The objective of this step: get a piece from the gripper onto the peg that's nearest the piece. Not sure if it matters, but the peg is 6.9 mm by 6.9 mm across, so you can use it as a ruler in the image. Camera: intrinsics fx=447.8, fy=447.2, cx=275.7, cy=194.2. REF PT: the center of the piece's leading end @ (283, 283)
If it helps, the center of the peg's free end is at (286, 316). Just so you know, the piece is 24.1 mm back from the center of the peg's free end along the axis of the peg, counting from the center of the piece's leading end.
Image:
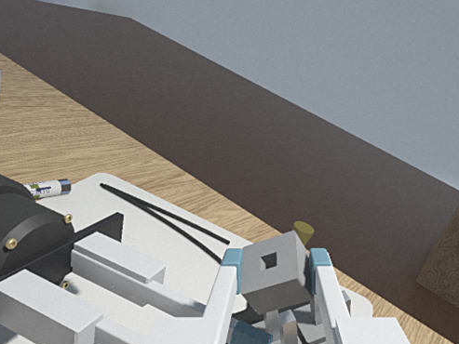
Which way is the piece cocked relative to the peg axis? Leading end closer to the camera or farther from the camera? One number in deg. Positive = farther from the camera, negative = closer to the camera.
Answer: 5
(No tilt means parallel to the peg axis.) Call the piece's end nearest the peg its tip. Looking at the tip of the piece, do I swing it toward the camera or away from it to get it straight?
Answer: Toward
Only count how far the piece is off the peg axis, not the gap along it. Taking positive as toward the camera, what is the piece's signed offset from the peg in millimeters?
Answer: +1.0 mm
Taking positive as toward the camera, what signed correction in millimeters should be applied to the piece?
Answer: -1.0 mm
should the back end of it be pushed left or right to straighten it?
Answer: right
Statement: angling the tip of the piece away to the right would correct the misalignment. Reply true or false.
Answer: false
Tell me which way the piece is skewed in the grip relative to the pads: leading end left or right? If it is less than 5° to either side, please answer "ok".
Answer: Right
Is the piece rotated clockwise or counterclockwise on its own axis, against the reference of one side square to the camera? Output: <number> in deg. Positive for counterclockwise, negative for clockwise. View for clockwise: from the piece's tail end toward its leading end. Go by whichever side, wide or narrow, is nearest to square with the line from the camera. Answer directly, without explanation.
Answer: -26
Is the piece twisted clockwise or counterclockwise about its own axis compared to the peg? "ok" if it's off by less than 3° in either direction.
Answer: Clockwise
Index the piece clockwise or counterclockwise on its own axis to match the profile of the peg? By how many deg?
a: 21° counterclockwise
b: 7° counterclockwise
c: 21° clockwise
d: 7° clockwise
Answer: a
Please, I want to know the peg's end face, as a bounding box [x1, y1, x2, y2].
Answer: [277, 309, 296, 324]
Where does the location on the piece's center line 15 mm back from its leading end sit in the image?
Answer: (269, 263)
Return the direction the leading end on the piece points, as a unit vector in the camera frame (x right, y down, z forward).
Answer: [0.41, 0.68, 0.61]
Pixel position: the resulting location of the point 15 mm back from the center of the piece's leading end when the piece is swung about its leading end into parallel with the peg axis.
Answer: (281, 258)
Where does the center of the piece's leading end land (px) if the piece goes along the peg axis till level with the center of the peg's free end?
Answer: (287, 318)
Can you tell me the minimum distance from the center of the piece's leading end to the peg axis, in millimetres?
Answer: 1.1 mm
